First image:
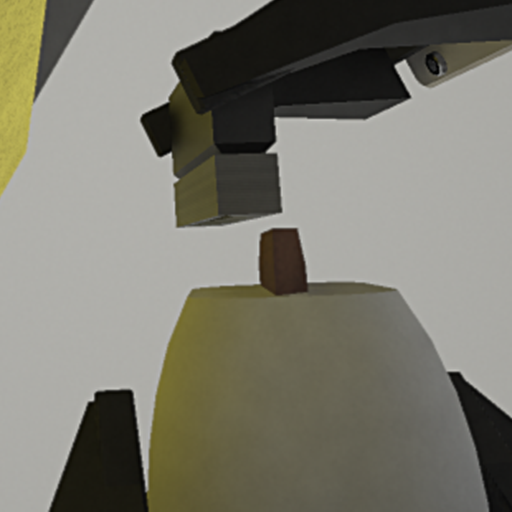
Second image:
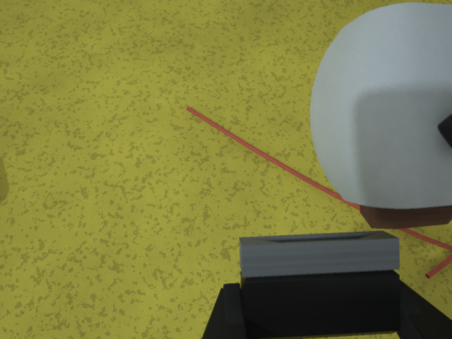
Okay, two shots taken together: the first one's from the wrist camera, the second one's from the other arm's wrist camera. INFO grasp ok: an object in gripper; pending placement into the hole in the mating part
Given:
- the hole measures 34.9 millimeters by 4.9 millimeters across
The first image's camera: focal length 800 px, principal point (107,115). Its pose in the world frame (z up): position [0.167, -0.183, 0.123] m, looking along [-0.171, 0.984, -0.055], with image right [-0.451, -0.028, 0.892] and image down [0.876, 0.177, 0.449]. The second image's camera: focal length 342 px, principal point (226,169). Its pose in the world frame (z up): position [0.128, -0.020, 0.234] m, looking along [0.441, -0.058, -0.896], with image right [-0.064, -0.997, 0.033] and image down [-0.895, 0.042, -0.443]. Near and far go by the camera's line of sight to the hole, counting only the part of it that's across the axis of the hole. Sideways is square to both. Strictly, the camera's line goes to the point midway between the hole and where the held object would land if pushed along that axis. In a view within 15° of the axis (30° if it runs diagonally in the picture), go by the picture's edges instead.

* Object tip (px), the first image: (278,230)
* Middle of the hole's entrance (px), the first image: (221,221)
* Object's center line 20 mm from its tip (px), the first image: (291,389)
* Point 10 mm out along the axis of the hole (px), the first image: (225,283)
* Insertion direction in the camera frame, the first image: [-0.04, -0.98, 0.18]
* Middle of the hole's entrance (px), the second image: (315,237)
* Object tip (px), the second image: (417,225)
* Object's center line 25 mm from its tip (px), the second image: (416,134)
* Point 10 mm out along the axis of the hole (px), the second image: (315,202)
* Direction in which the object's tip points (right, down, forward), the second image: [0.04, 1.00, 0.05]
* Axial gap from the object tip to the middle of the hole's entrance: 2.6 mm
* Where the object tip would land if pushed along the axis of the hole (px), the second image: (417,234)
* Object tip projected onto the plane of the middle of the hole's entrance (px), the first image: (276,210)
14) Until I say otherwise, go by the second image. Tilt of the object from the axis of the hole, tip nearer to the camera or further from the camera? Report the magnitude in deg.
0°
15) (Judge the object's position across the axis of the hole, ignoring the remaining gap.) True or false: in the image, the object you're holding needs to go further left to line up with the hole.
True
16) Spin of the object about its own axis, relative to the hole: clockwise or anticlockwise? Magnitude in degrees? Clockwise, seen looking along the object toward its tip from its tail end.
11° anticlockwise
